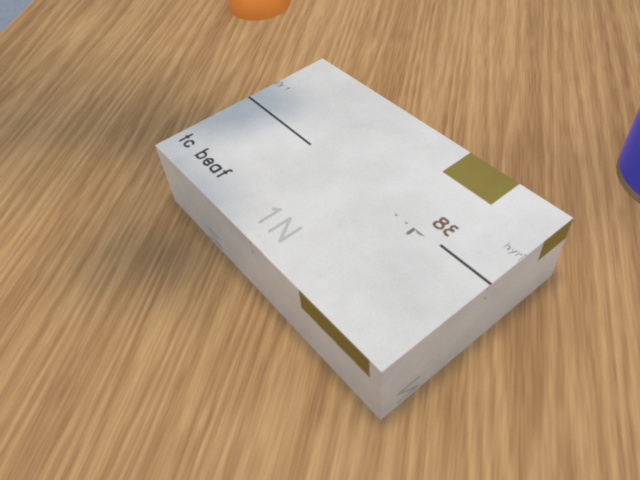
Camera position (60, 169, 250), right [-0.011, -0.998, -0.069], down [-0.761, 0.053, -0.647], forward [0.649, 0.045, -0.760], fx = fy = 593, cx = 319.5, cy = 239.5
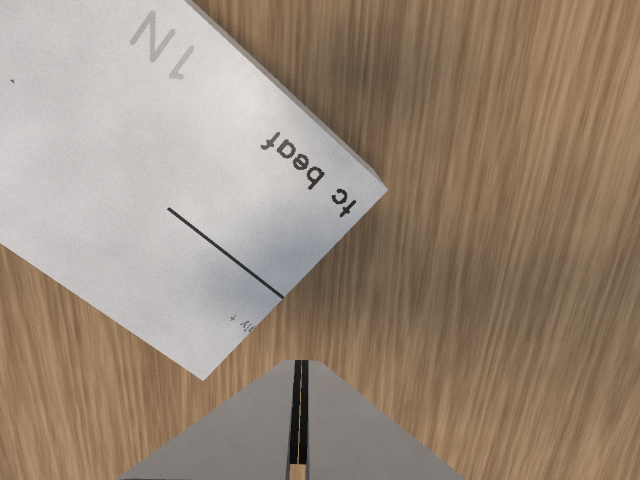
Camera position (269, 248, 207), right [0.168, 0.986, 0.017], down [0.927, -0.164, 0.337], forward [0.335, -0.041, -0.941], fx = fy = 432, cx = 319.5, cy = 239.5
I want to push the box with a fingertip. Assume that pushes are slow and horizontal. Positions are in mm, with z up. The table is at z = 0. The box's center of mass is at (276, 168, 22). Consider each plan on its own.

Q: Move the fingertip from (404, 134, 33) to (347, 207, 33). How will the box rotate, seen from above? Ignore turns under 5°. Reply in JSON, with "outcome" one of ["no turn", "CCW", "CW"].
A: {"outcome": "CCW"}

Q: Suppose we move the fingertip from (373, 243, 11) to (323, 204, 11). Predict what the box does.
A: It slides along with almost no turn.
